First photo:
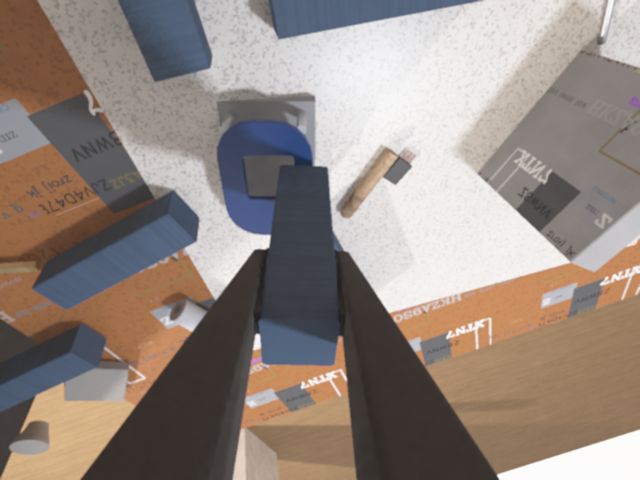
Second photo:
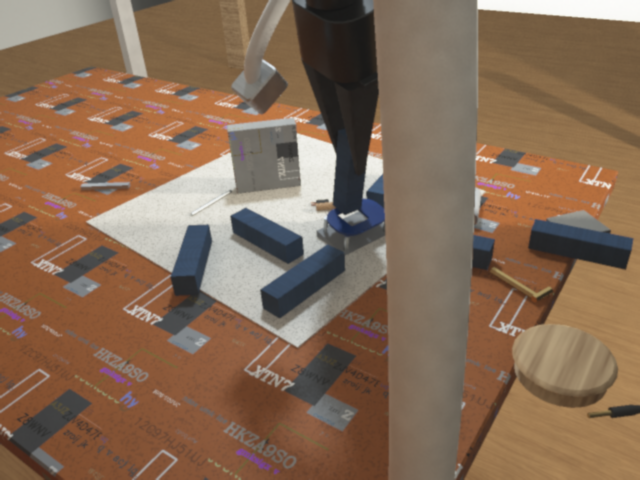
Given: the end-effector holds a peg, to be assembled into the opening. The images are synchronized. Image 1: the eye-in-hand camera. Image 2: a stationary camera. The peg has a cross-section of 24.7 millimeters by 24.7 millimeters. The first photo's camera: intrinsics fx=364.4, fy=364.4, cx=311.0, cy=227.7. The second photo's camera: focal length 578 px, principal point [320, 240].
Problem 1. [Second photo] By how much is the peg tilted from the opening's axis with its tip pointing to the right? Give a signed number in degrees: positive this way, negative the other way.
0

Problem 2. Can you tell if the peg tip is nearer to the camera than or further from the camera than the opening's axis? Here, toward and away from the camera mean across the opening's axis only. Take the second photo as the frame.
further

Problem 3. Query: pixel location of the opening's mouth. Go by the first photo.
[270, 178]

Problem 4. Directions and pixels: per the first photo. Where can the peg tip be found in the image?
[303, 186]

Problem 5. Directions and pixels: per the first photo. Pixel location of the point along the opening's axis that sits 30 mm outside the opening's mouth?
[264, 212]

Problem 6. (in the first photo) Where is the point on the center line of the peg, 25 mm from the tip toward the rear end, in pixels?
[302, 214]

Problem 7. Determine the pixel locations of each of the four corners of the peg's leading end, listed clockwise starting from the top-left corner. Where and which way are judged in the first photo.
[279, 164], [328, 166], [325, 206], [280, 205]

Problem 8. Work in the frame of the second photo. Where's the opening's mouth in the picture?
[353, 215]

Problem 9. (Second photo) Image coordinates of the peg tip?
[346, 206]

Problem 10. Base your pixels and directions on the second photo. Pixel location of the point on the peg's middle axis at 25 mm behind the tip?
[348, 188]

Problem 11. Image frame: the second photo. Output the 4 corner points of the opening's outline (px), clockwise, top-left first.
[337, 213], [354, 206], [369, 217], [351, 225]

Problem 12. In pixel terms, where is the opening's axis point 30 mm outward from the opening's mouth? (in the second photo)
[355, 194]

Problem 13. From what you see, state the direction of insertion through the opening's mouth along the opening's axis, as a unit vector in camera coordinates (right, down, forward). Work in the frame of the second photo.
[-0.05, 0.75, 0.66]

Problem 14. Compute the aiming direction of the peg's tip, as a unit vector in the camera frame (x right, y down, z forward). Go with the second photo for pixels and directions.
[-0.05, 0.75, 0.66]

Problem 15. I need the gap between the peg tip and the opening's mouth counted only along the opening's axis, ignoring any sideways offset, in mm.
0

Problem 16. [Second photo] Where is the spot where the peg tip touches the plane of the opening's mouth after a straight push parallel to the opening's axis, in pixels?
[346, 206]

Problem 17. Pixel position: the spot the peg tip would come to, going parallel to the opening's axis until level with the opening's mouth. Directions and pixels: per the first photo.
[303, 186]
